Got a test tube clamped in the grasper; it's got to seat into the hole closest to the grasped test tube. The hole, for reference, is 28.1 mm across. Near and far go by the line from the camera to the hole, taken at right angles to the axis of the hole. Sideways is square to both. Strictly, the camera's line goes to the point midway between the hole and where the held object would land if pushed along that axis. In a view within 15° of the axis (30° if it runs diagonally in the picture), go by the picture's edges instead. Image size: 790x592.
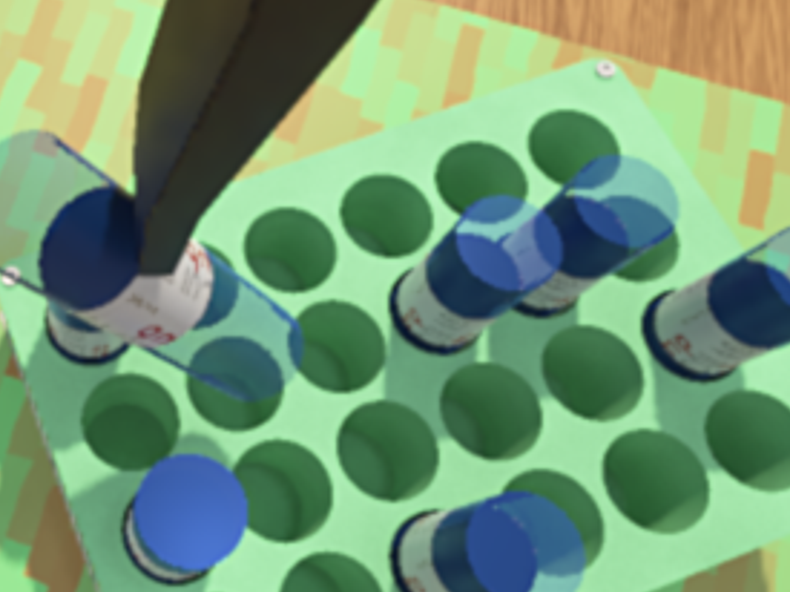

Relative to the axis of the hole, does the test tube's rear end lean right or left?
Left
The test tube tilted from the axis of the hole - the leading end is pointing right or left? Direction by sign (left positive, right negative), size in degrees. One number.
-29
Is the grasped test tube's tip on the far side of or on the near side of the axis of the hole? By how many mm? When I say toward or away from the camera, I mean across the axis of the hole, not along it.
3.7 mm to the near side
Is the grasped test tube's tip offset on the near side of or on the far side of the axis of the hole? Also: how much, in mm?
3.7 mm to the near side
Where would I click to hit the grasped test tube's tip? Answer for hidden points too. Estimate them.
[255, 351]
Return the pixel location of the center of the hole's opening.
[234, 383]
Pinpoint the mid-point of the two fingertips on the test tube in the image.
[52, 216]
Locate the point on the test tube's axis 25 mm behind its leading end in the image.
[207, 320]
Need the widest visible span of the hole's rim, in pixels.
101
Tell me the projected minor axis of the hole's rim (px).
94
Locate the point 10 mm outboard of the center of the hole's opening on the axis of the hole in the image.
[239, 374]
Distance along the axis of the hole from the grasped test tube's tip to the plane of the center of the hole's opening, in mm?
Can't tell exactly from this far: probably 34 to 63 mm. A closer look would help.
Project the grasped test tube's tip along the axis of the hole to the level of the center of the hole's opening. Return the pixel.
[230, 394]
